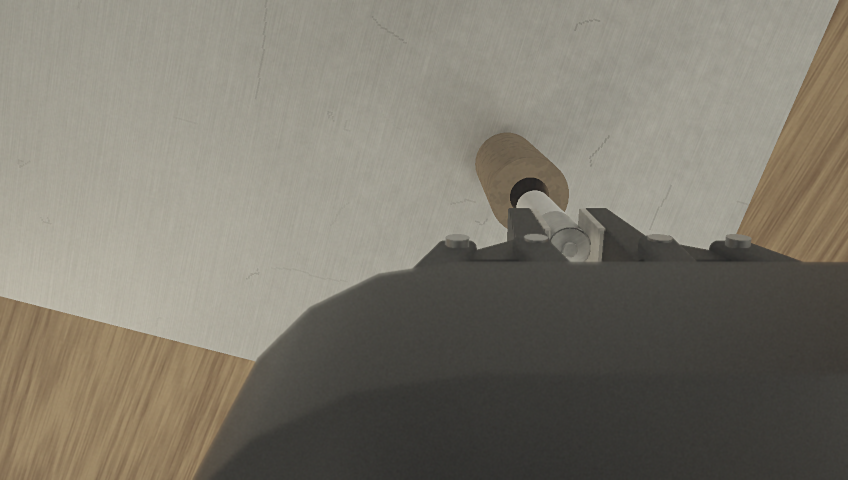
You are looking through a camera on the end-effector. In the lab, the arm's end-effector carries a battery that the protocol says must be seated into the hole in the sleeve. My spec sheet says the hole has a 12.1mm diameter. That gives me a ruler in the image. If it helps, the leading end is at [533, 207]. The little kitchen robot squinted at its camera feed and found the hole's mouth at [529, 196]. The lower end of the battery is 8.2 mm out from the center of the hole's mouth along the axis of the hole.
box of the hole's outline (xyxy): [510, 177, 548, 215]
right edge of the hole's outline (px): [549, 196]
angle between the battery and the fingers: 2°
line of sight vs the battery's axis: 16°
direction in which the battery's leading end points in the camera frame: [-0.02, -0.26, 0.96]
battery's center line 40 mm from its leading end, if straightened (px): [561, 247]
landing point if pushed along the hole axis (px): [529, 201]

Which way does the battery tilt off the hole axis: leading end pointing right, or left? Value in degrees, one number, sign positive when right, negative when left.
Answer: -1

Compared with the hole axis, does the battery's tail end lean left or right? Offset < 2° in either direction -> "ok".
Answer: ok

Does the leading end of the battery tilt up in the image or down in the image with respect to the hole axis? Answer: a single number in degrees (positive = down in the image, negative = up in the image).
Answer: 1

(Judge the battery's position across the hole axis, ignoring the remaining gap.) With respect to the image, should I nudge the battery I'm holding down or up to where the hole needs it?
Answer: up

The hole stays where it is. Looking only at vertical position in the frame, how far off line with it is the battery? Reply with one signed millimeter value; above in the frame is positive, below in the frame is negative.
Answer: -2 mm
